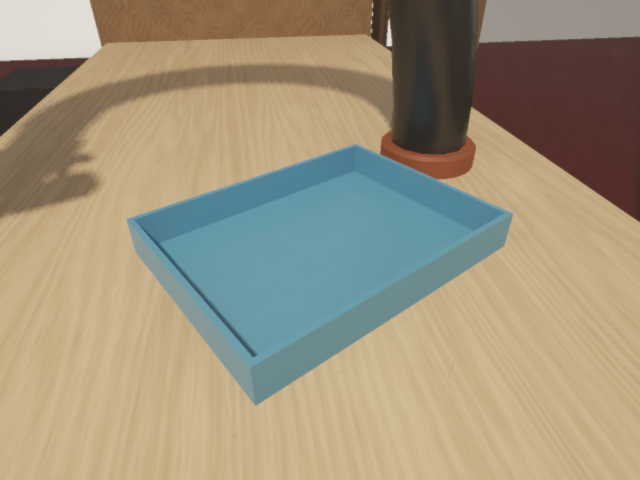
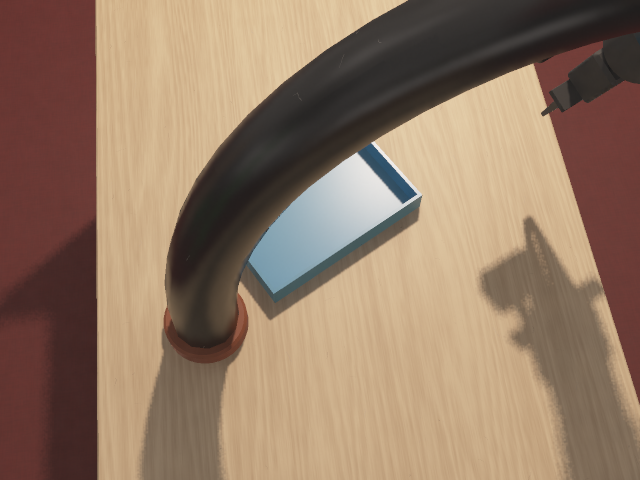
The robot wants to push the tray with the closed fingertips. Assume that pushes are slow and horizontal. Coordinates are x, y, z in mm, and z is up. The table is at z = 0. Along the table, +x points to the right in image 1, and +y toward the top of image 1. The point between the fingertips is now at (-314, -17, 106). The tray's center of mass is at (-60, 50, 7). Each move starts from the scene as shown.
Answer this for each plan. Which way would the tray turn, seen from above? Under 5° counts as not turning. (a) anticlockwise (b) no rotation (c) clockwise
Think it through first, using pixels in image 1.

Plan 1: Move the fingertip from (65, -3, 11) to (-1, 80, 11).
Center of mass: (321, 241)
Path: (533, 286) to (399, 214)
Looking along the push, its line passes 64 mm right of the center of mass.
Pushing on the right turns it counterclockwise.
Answer: a

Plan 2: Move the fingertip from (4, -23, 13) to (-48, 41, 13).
Center of mass: (321, 241)
Path: (437, 307) to (339, 241)
Looking along the push, its line passes 4 mm right of the center of mass.
That leaves almost no lever to turn it.
Answer: b
